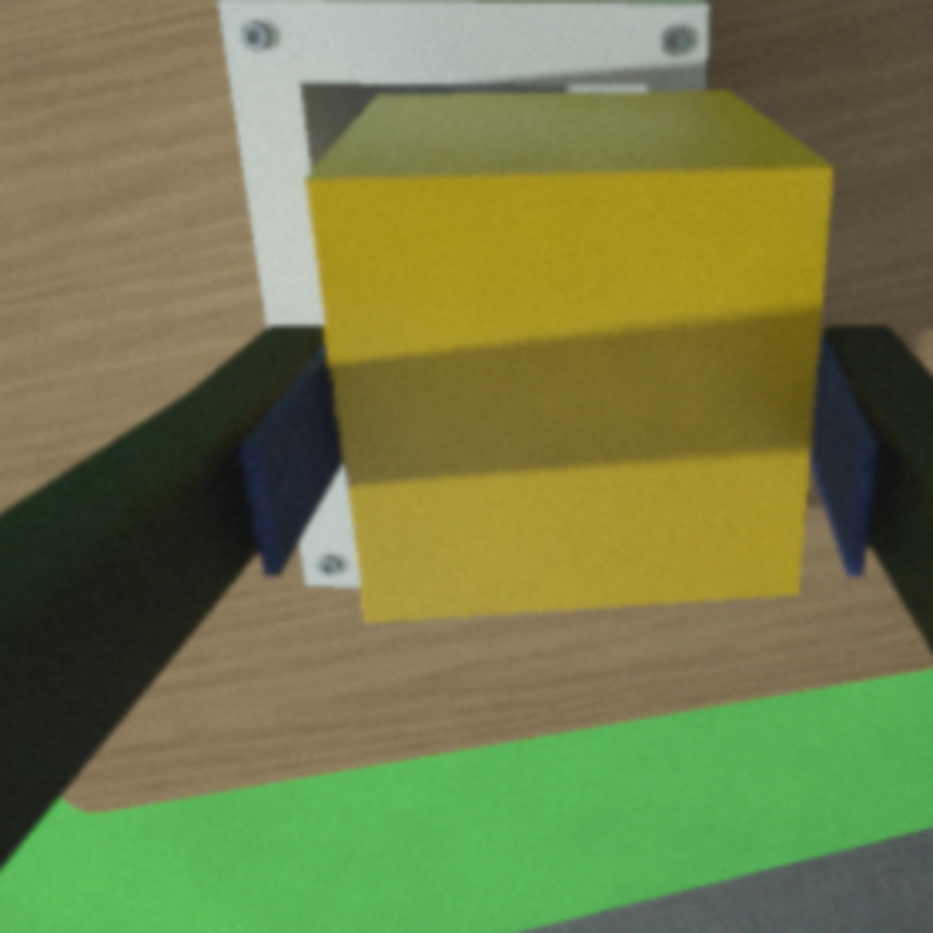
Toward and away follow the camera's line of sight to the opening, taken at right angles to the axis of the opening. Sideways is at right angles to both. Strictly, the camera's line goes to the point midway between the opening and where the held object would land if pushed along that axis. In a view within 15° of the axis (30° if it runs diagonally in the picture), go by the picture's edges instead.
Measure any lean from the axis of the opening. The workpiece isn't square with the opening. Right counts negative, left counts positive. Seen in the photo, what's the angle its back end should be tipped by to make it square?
5.9°
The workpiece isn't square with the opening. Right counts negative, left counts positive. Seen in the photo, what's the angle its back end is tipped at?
-5.9°
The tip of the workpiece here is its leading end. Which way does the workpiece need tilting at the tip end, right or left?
Right
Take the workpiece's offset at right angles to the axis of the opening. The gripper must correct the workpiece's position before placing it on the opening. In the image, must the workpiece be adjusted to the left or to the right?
To the left
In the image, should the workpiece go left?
Yes
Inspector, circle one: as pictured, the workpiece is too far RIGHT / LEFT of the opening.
Right
